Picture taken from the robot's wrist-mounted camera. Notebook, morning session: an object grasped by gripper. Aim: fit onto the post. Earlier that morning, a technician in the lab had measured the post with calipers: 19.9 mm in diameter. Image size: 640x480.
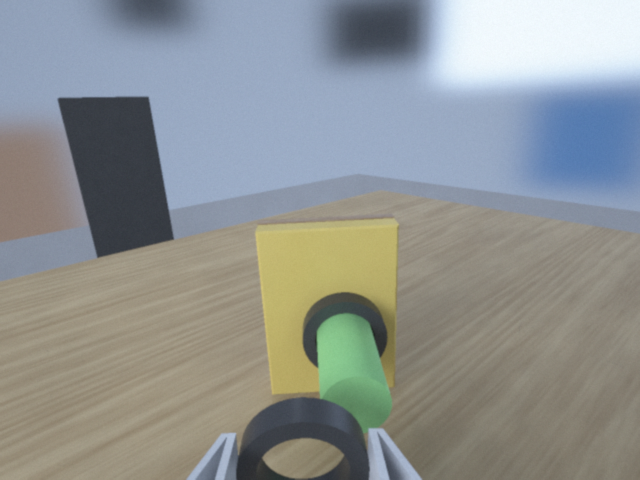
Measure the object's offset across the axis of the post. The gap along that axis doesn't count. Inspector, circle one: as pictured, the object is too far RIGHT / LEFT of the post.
Left
